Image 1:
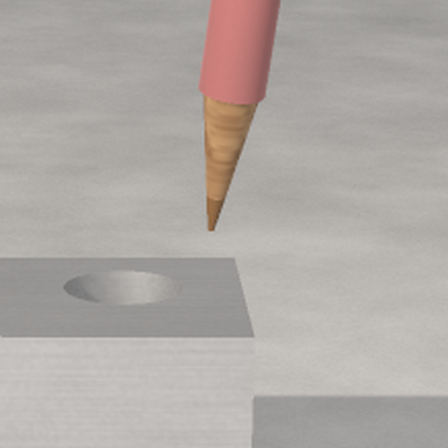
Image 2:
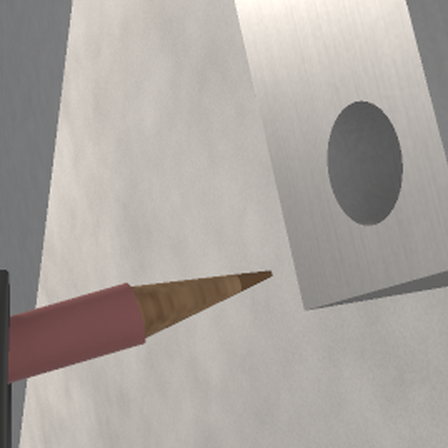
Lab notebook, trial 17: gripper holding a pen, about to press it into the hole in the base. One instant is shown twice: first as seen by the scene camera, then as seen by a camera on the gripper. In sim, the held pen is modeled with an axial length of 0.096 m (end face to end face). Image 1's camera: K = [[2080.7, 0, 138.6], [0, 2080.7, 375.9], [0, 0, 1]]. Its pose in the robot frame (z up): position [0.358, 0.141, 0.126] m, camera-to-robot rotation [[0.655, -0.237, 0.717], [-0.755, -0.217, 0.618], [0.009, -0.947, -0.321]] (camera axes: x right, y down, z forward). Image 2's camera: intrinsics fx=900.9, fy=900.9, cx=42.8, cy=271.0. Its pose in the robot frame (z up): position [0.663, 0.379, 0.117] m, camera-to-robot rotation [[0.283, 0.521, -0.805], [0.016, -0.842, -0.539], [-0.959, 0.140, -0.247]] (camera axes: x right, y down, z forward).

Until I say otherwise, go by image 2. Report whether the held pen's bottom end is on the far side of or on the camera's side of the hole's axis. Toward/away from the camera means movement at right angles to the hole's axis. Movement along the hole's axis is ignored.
far side
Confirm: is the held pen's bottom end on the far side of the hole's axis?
yes
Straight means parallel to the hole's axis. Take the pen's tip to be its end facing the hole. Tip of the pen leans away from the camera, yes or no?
No
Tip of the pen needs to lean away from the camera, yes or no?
Yes
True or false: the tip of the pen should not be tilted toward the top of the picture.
True
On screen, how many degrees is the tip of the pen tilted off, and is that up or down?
8°, up
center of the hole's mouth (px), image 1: [123, 287]
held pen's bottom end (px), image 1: [210, 229]
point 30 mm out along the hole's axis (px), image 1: [124, 76]
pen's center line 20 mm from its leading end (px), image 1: [231, 91]
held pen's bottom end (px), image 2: [271, 273]
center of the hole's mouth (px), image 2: [362, 164]
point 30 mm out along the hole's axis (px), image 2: [155, 190]
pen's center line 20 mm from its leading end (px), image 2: [136, 312]
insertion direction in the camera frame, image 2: [0.96, -0.14, 0.25]
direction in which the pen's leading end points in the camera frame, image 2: [0.96, -0.27, 0.08]
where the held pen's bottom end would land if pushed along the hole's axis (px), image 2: [340, 262]
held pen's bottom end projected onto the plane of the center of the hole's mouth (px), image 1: [209, 308]
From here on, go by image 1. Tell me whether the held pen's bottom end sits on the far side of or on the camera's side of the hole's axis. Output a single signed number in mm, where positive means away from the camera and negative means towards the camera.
-9.8
